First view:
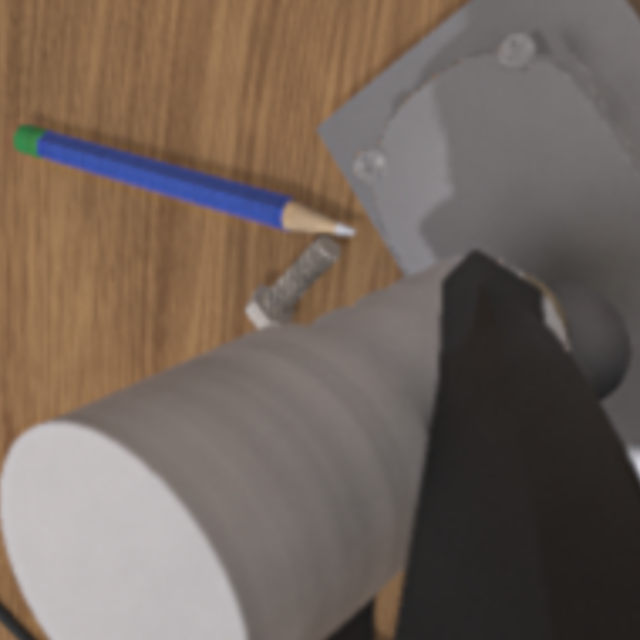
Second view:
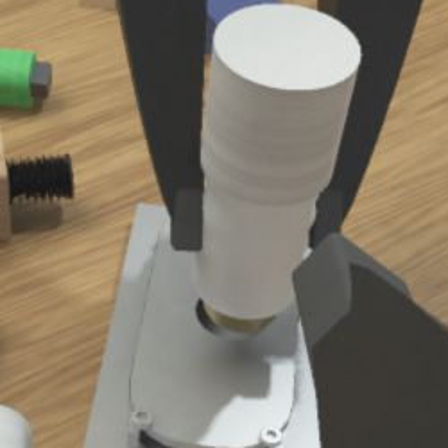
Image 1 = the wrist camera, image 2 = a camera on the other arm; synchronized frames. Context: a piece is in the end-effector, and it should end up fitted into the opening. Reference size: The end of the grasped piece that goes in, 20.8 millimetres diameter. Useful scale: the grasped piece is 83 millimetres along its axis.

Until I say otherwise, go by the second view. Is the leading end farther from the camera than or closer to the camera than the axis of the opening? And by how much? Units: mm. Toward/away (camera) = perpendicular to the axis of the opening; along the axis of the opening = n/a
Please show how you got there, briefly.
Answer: The second view: leading end at (240,305), opening at (232,312)
The first view: leading end at (508,330), opening at (568,344)
Let g be the gap along the axis, d the offset away from the second view's camera, and s the offset to the right in the second view
s ≈ 2.0 mm
In the second view it looks 2.1 mm out along the axis: 0.69 g + 0.73 d = 2.1
In the first view it looks -7.5 mm across the axis (down is positive): 0.98 d - 0.2 s = -7.5
Solving: g = 10.7 mm, d = -7.2 mm
Answer: Closer, 7.2 mm
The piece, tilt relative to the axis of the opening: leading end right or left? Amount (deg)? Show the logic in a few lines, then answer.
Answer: Leading end at (240,305)
50 mm back along its center line: (265,164)
If it were straight, that would be at (265,162)
The difference has a component of 0.3 px right
At about 4.21 px/mm, that's 0.3 / 4.21 = 0.1 mm
Its rear end leans asin(0.1 / 50) = 0° that way
Answer: 0°
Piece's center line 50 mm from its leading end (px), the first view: (318,456)
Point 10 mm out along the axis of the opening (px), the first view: (544,364)
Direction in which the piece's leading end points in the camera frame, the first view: [0.46, -0.17, 0.87]
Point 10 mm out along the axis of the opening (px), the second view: (236,287)
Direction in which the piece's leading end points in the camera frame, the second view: [-0.06, 0.63, 0.77]
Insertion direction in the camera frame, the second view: [-0.06, 0.64, 0.77]
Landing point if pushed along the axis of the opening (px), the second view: (236,331)
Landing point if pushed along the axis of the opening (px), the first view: (536,311)
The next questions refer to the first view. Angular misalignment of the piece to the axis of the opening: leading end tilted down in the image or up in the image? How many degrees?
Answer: 0°
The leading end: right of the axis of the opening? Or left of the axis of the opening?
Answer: Left
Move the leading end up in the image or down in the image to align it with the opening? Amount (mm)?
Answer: Down, 4.9 mm
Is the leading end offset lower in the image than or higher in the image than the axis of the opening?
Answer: Higher
